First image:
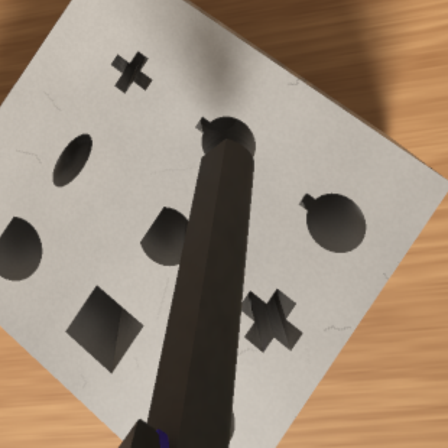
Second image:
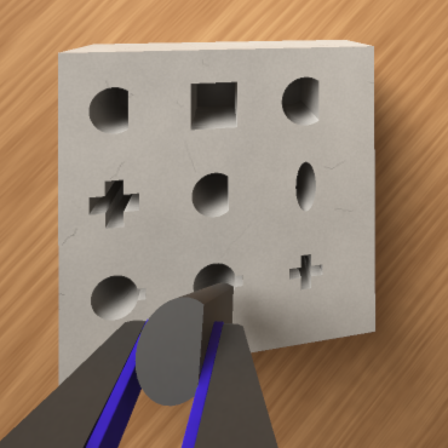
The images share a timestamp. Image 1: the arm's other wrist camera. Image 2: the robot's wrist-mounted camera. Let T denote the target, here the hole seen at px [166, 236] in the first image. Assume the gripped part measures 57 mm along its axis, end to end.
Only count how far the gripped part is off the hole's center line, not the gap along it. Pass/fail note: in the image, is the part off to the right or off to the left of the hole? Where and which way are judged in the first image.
Off to the right

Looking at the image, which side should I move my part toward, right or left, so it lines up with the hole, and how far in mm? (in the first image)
Left, 14.9 mm

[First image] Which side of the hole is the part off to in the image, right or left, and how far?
Right, 14.9 mm

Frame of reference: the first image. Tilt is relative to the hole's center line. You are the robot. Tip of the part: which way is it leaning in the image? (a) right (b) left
a

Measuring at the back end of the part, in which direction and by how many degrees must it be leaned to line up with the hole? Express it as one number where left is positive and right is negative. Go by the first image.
-16°

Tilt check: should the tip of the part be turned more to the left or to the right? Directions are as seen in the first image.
left

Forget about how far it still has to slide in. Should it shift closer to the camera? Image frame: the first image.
No

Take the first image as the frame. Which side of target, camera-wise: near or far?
Near.

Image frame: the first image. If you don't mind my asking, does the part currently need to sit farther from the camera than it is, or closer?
farther

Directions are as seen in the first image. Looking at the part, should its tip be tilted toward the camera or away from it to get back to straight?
away
